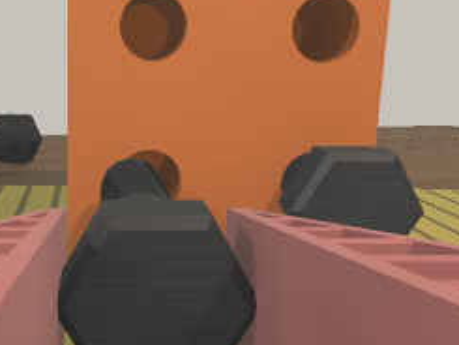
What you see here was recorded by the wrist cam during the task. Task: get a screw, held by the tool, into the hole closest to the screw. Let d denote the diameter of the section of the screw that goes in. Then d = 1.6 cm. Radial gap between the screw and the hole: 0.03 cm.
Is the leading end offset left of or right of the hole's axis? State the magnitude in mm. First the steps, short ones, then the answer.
Leading end at (131, 189), hole at (149, 181)
Gap along the axis ≈ 7.0 mm
Pushed straight in, it lands at (130, 184)
Its miss has a component of 18.3 px left
Scale that way ≈ 3.87 px/mm
Offset = 18.3 / 3.87 = 4.7 mm
Answer: 4.7 mm left
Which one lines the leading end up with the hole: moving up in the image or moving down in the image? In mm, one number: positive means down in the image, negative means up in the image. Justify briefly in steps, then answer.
Leading end at (131, 189), hole at (149, 181)
Gap along the axis ≈ 7.0 mm
Pushed straight in, it lands at (130, 184)
Its miss has a component of 2.8 px down in the image
Scale that way ≈ 3.85 px/mm
Offset = 2.8 / 3.85 = 0.7 mm
Answer: -0.7
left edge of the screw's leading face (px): (102, 189)
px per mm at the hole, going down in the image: 3.8
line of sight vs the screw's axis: 10°
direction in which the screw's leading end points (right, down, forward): [0.00, -0.26, 0.97]
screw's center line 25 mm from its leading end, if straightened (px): (135, 208)
